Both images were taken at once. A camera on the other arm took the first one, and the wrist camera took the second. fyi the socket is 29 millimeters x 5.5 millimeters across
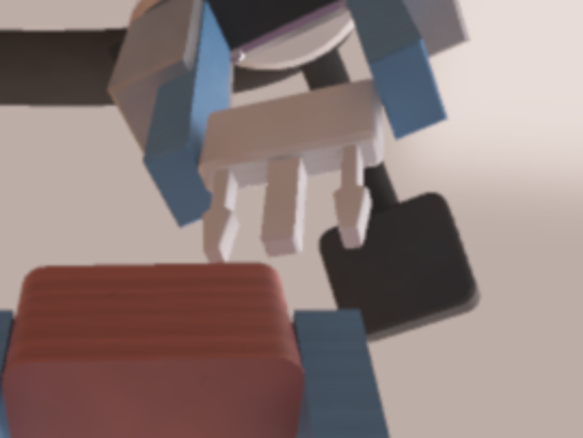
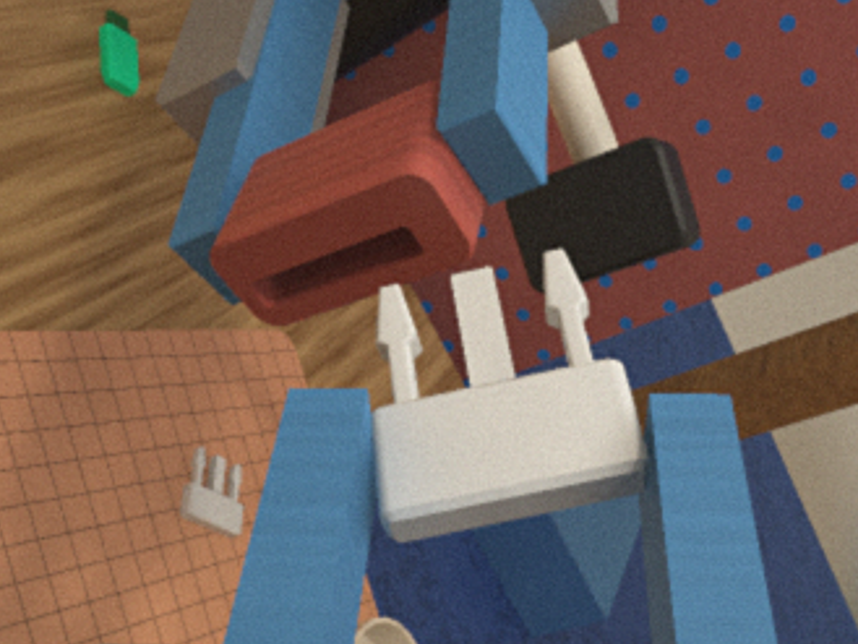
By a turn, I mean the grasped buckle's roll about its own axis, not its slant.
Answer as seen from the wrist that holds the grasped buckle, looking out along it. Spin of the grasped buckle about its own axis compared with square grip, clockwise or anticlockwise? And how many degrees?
Anticlockwise, 7 degrees

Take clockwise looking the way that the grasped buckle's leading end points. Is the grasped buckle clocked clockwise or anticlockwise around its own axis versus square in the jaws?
Anticlockwise

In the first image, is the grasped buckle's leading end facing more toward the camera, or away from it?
Toward
